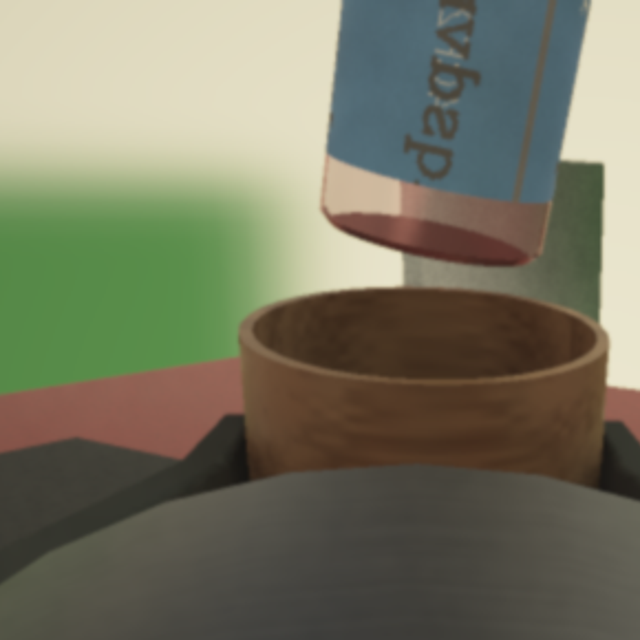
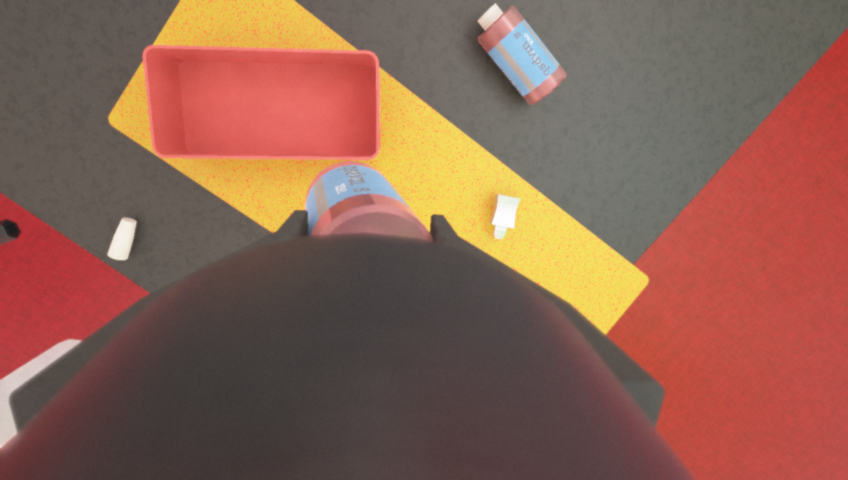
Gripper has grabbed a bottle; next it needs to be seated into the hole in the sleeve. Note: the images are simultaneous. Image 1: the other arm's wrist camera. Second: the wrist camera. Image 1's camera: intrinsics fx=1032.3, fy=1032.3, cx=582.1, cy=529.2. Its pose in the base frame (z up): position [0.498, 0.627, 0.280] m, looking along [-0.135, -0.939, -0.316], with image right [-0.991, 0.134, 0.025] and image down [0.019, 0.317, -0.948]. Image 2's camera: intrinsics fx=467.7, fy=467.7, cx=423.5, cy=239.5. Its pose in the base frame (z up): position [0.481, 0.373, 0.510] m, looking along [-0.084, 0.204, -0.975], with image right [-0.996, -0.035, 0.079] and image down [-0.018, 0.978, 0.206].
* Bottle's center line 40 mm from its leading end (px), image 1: x=463, y=26
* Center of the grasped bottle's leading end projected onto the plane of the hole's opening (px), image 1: x=431, y=262
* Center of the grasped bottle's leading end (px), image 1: x=431, y=238
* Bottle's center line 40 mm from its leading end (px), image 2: x=359, y=228
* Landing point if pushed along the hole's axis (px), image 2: x=350, y=202

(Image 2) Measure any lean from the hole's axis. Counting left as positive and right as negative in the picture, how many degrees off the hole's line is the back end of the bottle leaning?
-9°

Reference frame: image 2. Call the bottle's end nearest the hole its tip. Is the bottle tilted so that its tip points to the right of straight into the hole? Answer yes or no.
no
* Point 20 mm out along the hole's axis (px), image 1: x=428, y=200
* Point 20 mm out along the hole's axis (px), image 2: x=348, y=308

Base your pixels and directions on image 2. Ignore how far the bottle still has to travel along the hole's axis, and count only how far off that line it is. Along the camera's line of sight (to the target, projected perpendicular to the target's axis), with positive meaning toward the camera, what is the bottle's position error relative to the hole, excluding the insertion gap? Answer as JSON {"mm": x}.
{"mm": 51.0}

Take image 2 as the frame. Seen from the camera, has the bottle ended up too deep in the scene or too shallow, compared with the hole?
Too shallow
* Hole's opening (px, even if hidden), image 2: x=350, y=291
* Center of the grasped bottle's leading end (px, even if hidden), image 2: x=350, y=204
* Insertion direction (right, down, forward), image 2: [-0.10, -0.33, 0.94]
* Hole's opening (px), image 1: x=428, y=327

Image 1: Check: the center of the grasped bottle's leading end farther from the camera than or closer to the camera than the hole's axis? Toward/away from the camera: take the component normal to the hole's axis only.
Farther

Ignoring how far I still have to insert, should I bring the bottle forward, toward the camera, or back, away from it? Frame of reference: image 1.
I should bring it forward.
